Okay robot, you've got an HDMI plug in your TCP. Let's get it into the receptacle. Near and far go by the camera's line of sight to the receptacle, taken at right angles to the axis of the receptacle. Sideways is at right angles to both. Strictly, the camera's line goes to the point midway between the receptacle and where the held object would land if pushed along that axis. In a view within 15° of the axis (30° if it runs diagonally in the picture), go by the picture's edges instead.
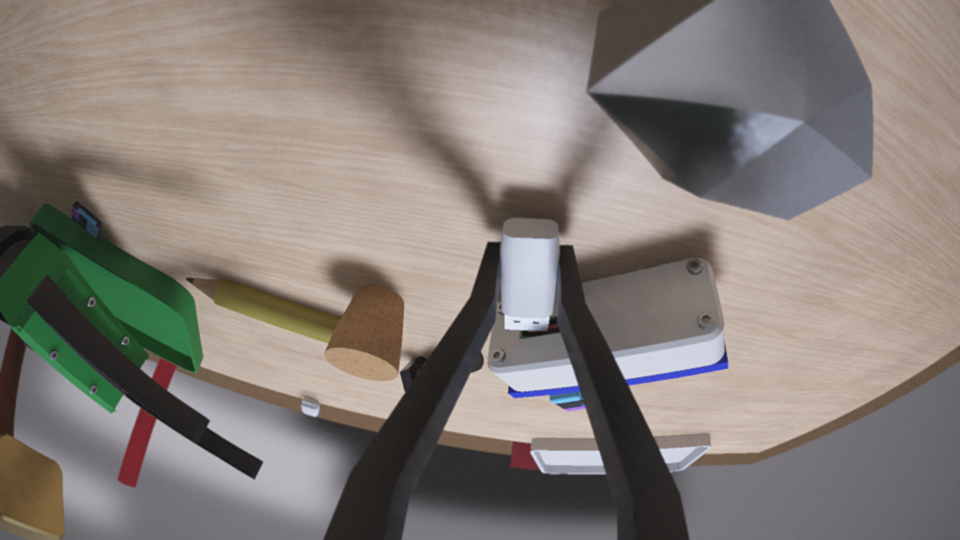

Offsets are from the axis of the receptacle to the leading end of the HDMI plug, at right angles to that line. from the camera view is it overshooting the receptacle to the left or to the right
to the left
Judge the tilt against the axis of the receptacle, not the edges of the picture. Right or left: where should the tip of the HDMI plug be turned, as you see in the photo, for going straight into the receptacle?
right
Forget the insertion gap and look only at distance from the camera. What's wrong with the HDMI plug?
Too far from the camera.
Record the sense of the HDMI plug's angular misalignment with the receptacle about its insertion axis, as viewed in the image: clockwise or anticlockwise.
anticlockwise
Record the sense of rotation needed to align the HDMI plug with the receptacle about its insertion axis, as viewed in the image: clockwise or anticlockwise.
clockwise
